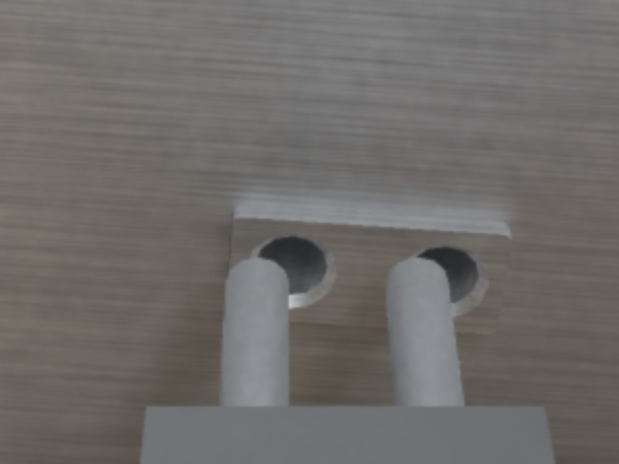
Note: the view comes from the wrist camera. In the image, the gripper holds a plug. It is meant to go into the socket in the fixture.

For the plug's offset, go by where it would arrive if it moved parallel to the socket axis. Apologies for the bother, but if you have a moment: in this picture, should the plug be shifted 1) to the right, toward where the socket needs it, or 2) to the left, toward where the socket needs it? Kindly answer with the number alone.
1

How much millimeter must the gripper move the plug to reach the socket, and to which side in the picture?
2.3 mm to the right

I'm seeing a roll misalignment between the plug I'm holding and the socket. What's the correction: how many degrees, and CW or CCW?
4.7° CW

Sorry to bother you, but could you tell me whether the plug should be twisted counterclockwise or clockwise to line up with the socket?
Clockwise

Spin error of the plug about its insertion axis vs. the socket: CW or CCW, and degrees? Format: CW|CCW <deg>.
CCW 4.7

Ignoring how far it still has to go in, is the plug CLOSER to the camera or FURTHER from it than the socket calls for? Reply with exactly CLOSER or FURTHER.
CLOSER
